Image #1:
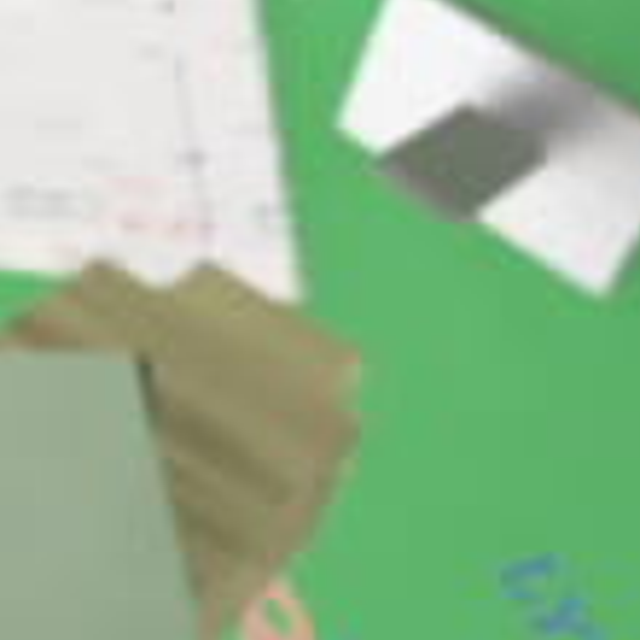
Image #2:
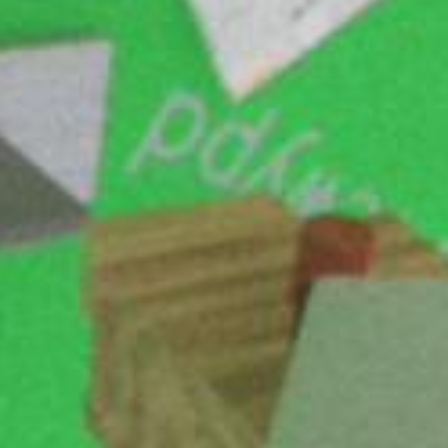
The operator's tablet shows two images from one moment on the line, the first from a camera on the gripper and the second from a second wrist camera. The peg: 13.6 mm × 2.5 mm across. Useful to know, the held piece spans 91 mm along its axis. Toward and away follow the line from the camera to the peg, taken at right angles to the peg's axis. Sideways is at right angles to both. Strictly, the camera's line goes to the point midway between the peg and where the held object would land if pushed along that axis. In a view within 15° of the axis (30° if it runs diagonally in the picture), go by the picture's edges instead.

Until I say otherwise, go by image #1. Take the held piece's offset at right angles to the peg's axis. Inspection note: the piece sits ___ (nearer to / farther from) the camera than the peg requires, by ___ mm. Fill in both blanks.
Farther from, 10 mm

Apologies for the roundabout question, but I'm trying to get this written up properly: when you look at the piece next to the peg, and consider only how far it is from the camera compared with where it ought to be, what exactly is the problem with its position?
It's too far from the camera

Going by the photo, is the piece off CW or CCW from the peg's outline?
It's off 2° CCW.

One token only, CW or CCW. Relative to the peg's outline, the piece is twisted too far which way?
CCW

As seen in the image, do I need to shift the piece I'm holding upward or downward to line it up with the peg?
upward

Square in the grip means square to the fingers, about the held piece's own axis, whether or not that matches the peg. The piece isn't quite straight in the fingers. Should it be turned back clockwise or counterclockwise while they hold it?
It should be turned back counterclockwise, 12 degrees.

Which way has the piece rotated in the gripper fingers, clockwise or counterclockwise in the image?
Clockwise

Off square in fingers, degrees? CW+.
+12°

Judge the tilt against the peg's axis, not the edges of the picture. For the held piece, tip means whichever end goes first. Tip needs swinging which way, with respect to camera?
Toward the camera.

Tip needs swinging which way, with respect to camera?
Toward the camera.

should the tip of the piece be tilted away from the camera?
no

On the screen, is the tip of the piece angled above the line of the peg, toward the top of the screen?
Yes
